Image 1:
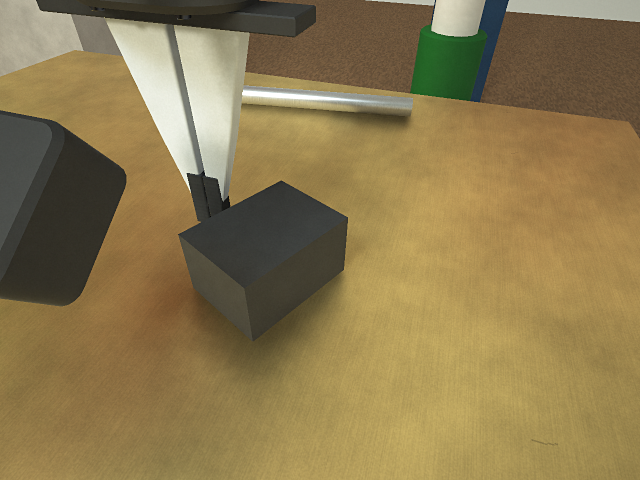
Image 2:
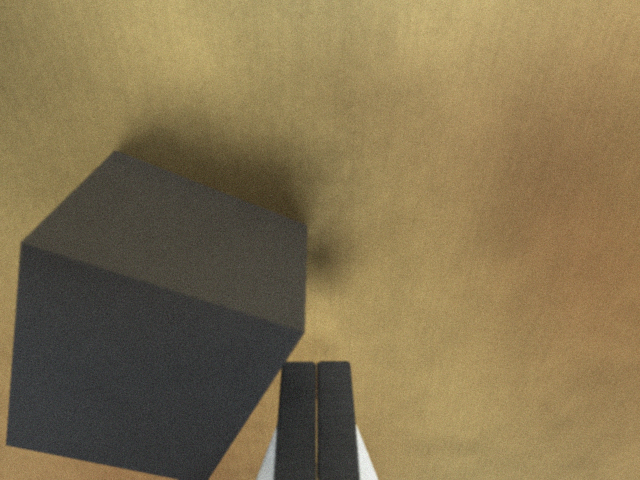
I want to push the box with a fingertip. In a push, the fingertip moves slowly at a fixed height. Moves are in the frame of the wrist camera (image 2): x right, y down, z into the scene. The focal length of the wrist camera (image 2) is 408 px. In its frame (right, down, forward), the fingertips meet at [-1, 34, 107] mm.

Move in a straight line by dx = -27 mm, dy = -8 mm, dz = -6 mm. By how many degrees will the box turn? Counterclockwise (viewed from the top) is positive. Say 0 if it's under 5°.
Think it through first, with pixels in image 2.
The push goes from [316, 370] to [205, 344].
In image 2, it goes mostly left.
The center of mass is at [163, 330]. Projected to the push's height, it's at [161, 335].
The push's line passes through the center of mass.
Pushing left, through the center of mass, slides it with almost no turn.
Answer: 0
